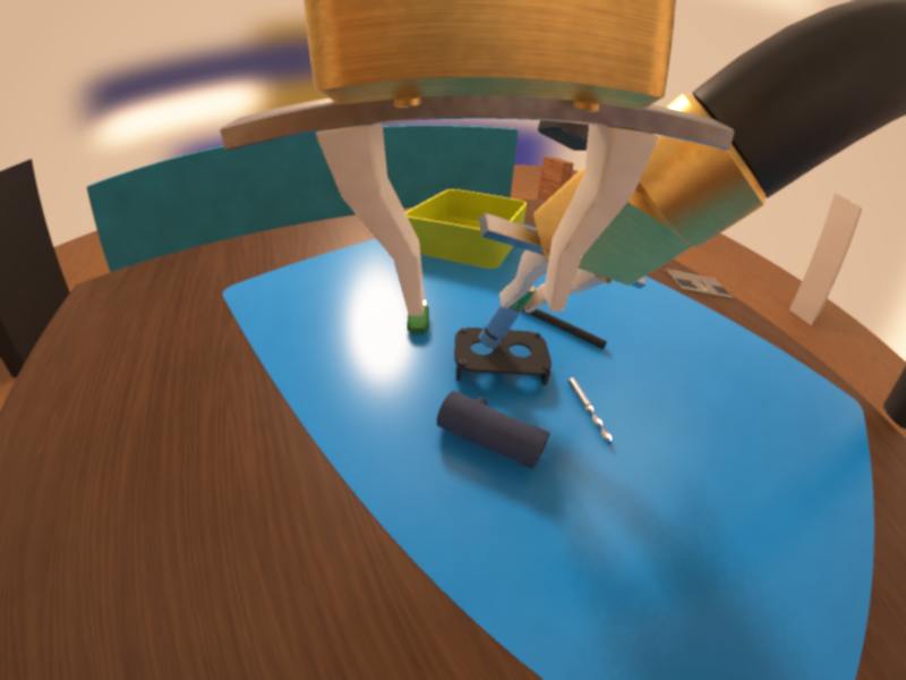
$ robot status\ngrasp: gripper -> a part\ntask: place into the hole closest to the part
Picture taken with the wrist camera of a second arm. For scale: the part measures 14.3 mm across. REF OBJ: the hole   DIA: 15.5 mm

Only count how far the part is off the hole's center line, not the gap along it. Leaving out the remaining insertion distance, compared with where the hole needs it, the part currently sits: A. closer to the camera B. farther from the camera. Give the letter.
B

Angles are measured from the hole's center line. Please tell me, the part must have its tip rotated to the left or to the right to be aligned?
To the right.

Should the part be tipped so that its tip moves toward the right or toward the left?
Its tip should move toward the right.

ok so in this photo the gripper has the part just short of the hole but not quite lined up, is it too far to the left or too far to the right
too far to the right

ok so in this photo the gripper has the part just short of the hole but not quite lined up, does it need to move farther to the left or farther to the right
farther to the left
